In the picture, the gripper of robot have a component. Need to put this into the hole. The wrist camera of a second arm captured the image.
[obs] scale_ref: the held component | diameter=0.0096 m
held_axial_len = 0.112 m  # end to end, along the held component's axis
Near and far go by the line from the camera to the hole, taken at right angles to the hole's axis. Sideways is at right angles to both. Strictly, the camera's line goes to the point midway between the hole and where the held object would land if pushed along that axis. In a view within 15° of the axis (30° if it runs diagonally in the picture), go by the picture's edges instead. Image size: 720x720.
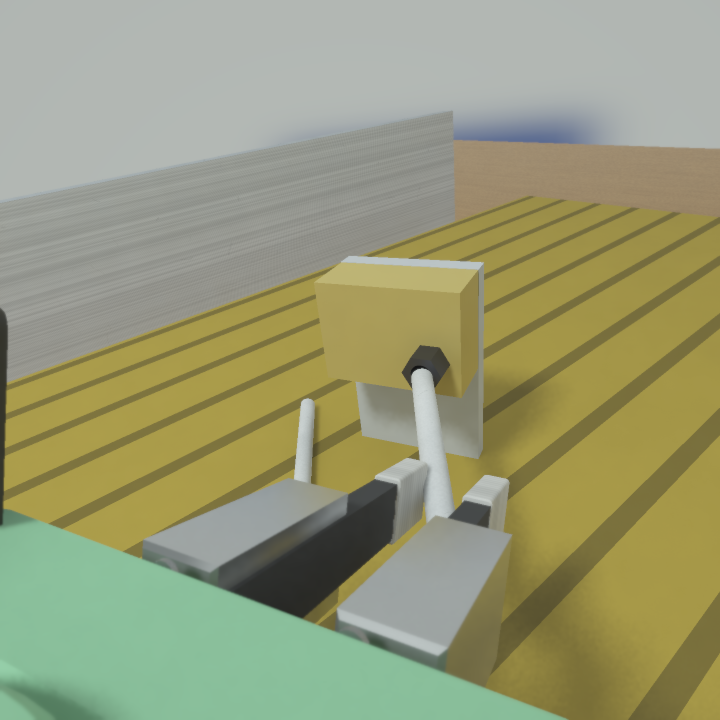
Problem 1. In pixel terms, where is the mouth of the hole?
(421, 375)
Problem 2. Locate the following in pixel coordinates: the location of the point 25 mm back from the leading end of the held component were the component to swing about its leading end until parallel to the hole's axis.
(401, 407)
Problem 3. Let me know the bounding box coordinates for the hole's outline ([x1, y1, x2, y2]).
[410, 365, 431, 385]
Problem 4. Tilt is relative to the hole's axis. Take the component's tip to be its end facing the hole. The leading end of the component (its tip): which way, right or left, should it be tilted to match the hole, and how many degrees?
Right, 20°
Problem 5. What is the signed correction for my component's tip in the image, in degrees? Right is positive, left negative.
20°
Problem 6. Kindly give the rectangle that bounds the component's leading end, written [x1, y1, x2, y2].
[411, 368, 432, 386]
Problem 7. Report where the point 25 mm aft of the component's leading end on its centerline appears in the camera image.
(426, 408)
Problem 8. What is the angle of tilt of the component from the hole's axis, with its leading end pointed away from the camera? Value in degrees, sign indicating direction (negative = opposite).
13
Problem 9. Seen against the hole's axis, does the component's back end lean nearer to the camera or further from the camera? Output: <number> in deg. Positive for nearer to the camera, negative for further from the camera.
13
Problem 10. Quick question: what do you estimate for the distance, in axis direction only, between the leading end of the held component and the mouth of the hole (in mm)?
2.1
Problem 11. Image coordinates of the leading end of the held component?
(421, 377)
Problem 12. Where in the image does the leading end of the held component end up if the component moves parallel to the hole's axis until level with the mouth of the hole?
(423, 375)
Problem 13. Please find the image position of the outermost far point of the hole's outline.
(416, 382)
